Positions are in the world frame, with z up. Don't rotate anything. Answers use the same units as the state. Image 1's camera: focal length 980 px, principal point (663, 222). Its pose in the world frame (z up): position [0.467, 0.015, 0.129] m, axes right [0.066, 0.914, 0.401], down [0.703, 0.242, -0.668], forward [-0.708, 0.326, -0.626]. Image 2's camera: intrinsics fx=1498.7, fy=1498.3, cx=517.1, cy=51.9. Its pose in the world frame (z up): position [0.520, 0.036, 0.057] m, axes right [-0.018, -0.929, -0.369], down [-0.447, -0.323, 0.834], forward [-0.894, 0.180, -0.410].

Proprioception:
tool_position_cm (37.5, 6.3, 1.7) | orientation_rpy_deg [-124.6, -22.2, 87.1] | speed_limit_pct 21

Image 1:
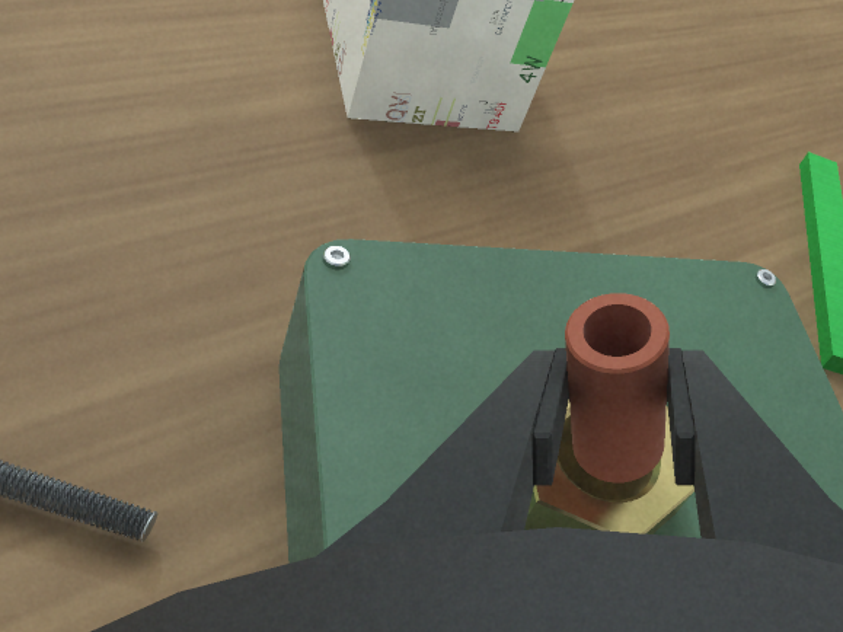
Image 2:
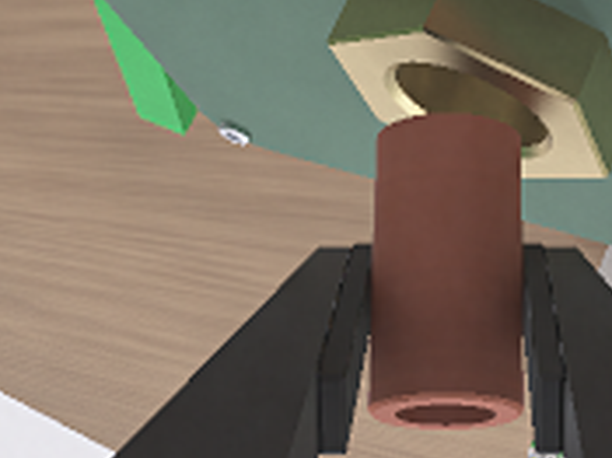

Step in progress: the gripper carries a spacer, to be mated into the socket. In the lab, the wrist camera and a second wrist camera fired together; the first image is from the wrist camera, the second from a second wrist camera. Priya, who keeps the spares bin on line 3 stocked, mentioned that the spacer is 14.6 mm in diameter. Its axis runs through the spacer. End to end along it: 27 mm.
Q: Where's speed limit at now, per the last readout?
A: 21%
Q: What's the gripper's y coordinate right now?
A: 6.3 cm
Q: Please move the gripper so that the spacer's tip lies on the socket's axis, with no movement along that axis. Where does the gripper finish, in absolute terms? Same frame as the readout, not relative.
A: (37.4, 6.3, 1.7)
